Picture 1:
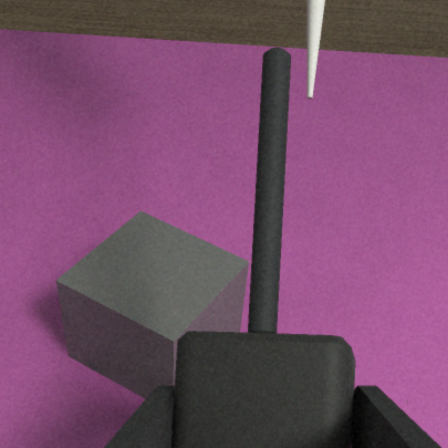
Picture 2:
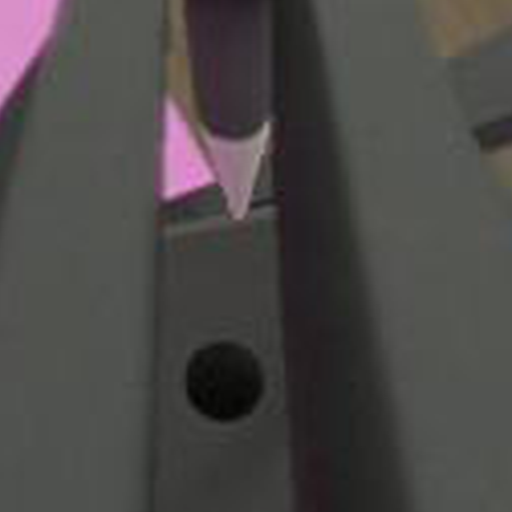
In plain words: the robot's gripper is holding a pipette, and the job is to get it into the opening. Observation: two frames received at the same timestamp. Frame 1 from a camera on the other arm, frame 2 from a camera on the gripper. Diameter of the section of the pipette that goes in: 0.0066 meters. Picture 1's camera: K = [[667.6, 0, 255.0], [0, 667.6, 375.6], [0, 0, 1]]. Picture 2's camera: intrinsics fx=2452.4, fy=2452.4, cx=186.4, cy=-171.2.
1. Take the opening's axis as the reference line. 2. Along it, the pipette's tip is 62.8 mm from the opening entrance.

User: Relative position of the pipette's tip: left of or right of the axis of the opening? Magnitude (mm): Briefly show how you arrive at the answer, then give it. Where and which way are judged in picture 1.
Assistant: Tip at (309,98), opening at (270,343)
Gap along the axis ≈ 62.8 mm
Pushed straight in, it lands at (297,343)
Its miss has a component of 26.9 px right
Scale that way ≈ 4.0 px/mm
Offset = 26.9 / 4.0 = 6.7 mm
Final answer: right, 6.7 mm

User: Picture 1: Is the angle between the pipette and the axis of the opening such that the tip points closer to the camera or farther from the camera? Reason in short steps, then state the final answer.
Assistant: Tip at (309,98)
20 mm back along its center line: (314,24)
If it were straight, that would be at (313,22)
The difference has a component of 1.7 px farther from the camera
At about 2.32 px/mm, that's 1.7 / 2.32 = 0.7 mm
Its tail end leans asin(0.7 / 20) = 2° that way, so its tip points closer to the camera
Final answer: closer

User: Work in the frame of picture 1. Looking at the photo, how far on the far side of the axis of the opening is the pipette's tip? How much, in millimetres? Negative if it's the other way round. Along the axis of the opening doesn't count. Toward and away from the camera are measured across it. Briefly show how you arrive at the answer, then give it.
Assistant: Tip at (309,98), opening at (270,343)
Gap along the axis ≈ 62.8 mm
Pushed straight in, it lands at (297,343)
Its miss has a component of 1.2 px closer to the camera
Scale that way ≈ 0.46 px/mm
Offset = 1.2 / 0.46 = 2.6 mm
Final answer: -2.6

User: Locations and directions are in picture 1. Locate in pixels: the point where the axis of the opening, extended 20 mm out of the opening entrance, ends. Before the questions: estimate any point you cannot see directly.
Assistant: (274,265)

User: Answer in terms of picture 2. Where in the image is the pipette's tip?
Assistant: (239,212)

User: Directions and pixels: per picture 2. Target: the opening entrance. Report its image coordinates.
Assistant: (223,381)

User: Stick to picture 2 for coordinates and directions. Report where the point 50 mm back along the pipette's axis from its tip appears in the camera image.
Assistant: (232,78)

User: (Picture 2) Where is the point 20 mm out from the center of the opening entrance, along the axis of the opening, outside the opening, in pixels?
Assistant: (227,354)

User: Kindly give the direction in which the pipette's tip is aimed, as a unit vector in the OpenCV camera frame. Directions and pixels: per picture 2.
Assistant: [0.03, 0.36, 0.93]

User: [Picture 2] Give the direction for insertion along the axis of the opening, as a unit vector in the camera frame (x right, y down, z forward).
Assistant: [-0.01, 0.36, 0.93]

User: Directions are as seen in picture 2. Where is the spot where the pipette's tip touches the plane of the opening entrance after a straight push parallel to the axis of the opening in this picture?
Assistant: (224,322)
